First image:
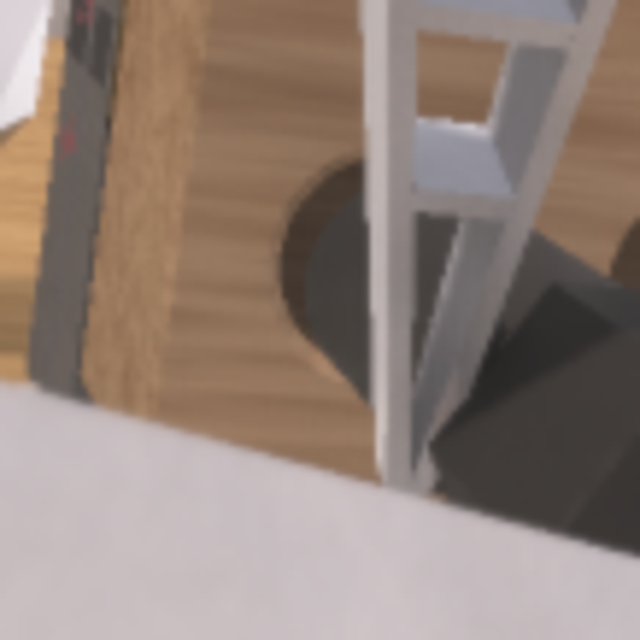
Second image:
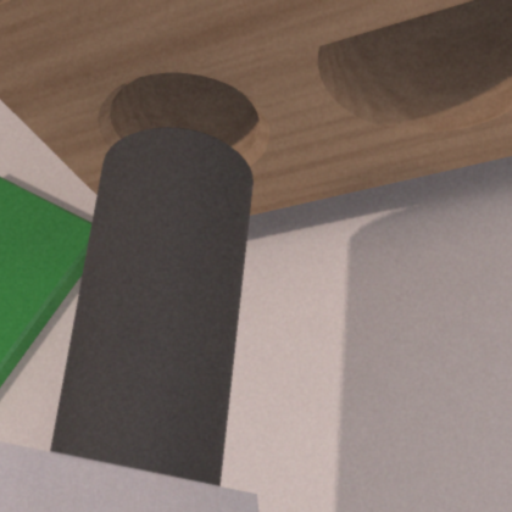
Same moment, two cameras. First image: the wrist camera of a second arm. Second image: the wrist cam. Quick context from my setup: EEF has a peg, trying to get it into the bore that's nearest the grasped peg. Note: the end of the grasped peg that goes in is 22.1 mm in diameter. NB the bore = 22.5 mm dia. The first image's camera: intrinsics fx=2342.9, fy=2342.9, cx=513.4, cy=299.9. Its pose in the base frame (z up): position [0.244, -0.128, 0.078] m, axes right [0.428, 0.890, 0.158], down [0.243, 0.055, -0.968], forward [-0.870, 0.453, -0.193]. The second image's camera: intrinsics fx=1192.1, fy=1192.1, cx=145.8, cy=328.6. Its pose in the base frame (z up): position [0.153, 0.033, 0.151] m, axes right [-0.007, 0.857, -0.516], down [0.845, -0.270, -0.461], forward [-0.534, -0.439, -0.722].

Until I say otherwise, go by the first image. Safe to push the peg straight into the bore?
Yes. It's lined up and straight, so slide it straight in.
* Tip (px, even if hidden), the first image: (412, 284)
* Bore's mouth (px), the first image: (392, 267)
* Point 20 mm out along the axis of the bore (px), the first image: (447, 315)
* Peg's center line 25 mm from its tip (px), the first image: (486, 347)
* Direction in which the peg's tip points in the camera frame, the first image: [-0.30, -0.23, 0.93]
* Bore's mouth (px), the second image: (183, 130)
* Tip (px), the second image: (178, 170)
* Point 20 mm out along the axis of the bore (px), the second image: (168, 243)
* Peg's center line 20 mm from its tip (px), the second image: (161, 287)
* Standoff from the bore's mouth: 7.4 mm
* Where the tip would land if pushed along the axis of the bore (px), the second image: (183, 130)
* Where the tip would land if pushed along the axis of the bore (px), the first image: (393, 268)
